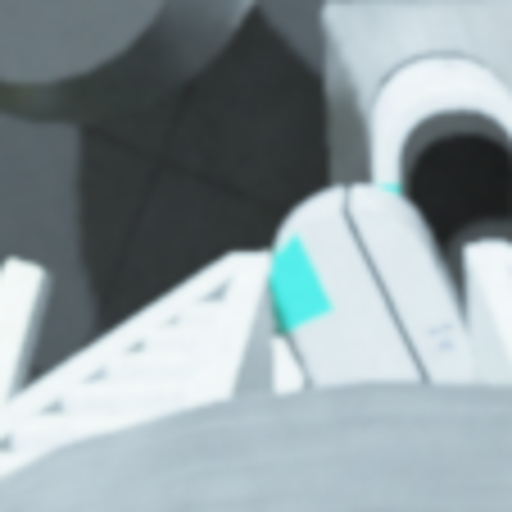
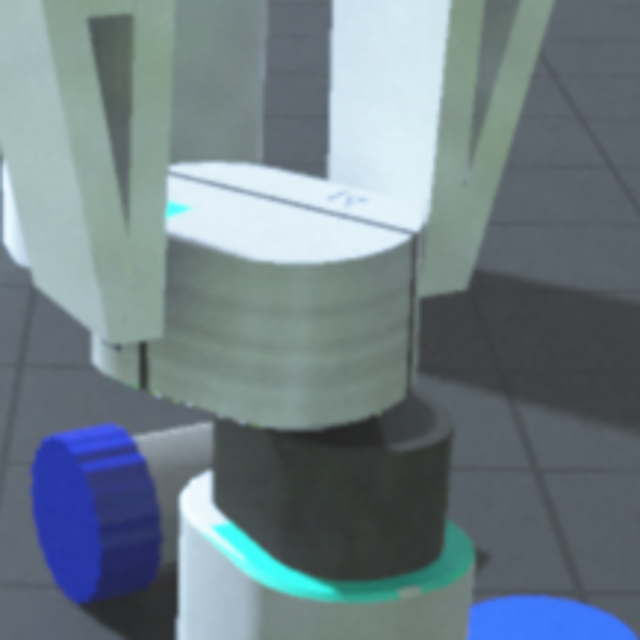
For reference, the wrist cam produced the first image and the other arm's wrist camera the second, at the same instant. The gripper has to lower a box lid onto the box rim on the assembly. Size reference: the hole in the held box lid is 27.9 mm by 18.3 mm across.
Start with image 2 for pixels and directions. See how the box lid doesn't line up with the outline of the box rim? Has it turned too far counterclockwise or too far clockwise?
counterclockwise
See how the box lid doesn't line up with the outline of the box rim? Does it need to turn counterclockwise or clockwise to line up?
clockwise
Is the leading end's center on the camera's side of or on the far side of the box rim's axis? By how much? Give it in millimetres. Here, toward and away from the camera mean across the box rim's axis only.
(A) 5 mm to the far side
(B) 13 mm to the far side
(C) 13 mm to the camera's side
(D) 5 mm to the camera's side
C
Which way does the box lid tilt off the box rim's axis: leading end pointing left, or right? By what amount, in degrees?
Right, 2°
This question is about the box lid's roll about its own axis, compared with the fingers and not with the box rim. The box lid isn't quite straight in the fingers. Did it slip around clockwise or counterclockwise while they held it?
It slipped around counterclockwise, 23 degrees.
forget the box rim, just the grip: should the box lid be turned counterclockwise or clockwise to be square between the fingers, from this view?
clockwise
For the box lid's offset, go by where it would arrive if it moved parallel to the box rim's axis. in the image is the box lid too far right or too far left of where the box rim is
too far left
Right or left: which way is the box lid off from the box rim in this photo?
It's off to the left.
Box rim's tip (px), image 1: (466,221)
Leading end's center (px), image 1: (372,299)
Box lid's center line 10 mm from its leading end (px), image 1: (371,321)
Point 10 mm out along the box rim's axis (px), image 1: (471,238)
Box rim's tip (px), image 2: (330,398)
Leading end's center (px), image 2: (250,368)
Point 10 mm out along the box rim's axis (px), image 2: (336,297)
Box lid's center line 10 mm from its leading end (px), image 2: (251,259)
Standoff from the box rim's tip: 8 mm
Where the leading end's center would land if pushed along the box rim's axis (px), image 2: (248,450)
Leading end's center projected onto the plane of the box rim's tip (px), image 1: (372,284)
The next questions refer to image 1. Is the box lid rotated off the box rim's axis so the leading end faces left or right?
Right
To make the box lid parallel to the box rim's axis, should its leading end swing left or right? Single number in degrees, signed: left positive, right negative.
2
